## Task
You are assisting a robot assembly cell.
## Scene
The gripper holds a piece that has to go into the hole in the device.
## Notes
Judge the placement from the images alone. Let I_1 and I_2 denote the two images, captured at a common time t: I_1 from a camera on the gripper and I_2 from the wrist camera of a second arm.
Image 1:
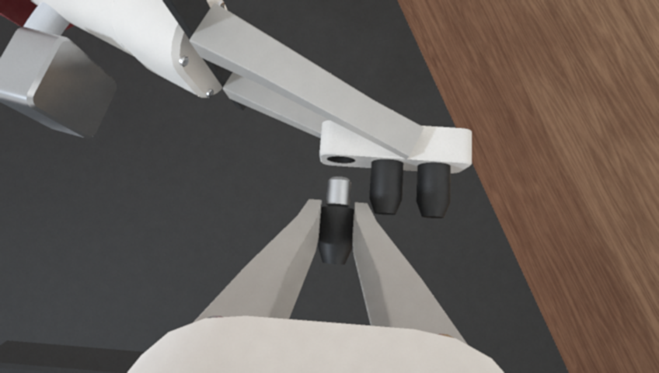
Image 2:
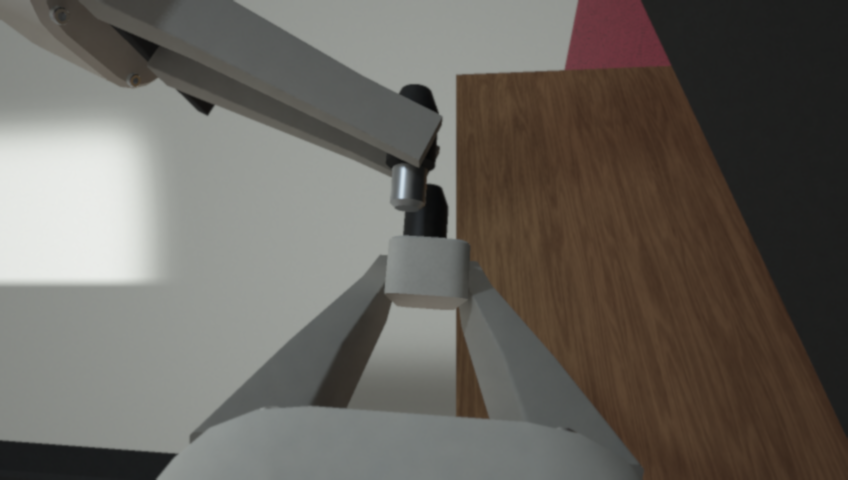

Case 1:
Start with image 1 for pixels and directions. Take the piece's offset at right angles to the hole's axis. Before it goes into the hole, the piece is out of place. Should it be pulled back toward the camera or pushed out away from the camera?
Pushed out
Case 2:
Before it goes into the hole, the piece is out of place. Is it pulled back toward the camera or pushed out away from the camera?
Pulled back
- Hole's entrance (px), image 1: [341, 159]
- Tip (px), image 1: [339, 178]
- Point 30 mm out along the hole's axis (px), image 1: [336, 222]
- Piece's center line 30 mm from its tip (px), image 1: [335, 244]
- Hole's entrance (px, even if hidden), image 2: [423, 243]
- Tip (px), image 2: [407, 208]
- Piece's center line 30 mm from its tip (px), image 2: [414, 116]
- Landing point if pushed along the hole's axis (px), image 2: [404, 242]
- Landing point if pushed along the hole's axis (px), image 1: [341, 156]
